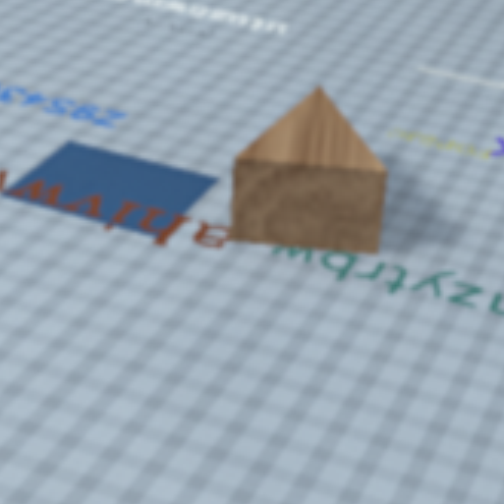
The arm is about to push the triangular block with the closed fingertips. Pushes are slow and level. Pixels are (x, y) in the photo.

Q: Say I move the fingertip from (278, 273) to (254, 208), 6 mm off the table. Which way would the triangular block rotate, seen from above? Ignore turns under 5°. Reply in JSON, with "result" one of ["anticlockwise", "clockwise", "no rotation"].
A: {"result": "clockwise"}
